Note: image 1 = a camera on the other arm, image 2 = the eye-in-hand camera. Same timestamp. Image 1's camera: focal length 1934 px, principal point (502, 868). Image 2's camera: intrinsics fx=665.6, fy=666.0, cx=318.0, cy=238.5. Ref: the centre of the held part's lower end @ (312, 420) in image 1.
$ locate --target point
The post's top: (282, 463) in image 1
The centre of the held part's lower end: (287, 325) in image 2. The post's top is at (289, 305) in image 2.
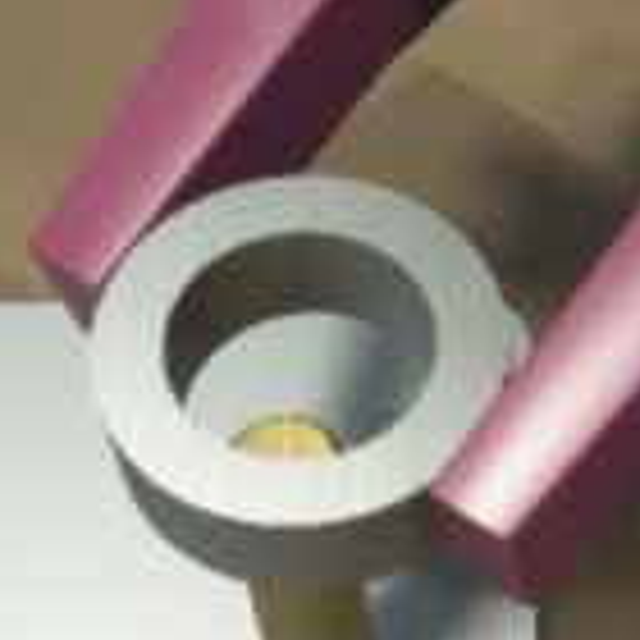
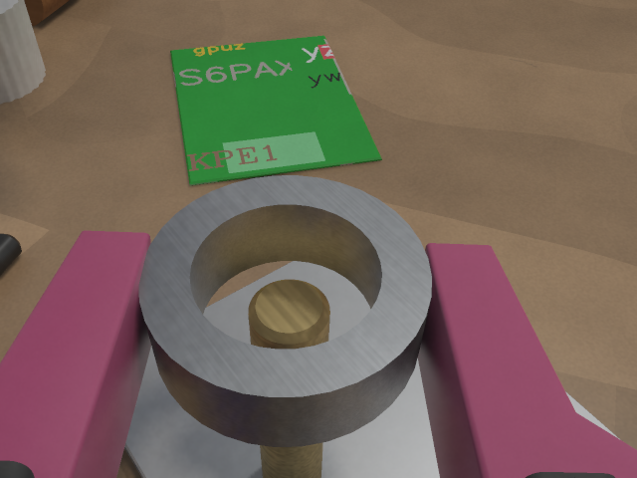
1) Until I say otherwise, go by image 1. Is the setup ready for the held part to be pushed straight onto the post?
Yes. It's lined up and straight, so slide it straight on.
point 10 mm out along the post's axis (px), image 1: (266, 385)
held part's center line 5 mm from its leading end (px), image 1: (305, 381)
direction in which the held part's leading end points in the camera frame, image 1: [0.00, 0.37, 0.93]
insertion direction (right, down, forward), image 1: [0.01, 0.37, 0.93]
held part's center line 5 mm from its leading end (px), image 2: (287, 297)
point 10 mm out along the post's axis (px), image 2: (288, 248)
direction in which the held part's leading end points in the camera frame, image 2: [-0.02, 0.70, 0.72]
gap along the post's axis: 1.2 mm
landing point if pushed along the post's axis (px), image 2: (287, 331)
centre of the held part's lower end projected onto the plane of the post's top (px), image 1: (313, 429)
